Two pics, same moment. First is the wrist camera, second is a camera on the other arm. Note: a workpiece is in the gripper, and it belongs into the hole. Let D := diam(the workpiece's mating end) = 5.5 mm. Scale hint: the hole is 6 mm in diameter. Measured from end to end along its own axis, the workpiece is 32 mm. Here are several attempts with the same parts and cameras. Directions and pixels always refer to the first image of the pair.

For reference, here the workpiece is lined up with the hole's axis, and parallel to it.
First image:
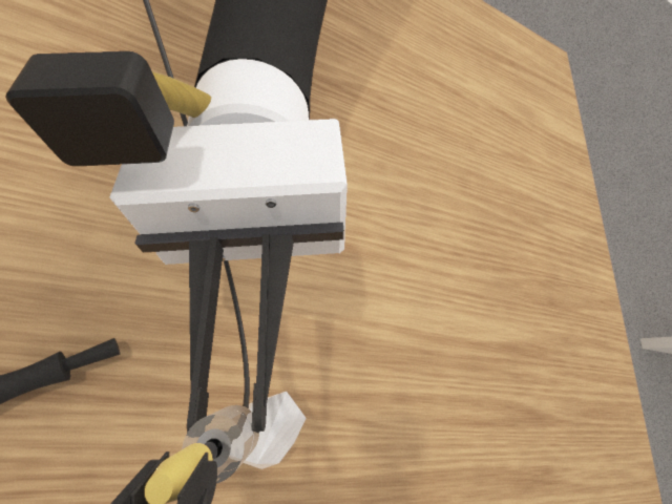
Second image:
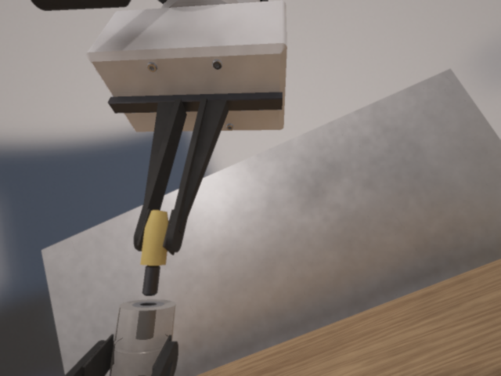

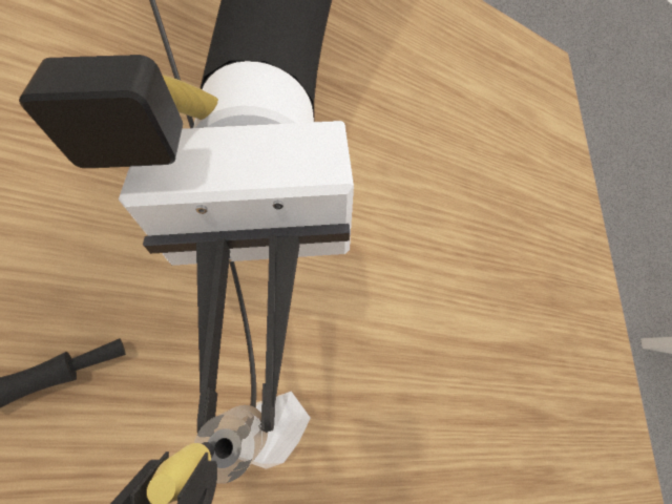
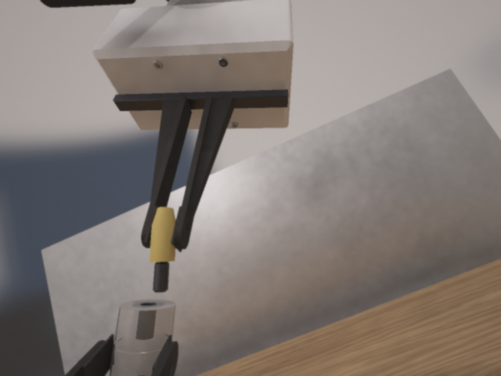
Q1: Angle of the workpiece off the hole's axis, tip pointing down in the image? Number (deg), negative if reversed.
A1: 0
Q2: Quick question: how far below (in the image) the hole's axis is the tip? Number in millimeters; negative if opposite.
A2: -0.2
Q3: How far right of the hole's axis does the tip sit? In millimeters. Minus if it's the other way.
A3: -4.1
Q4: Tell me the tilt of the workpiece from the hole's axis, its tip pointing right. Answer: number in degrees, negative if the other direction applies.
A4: -3
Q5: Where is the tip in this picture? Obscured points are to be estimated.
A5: (206,451)
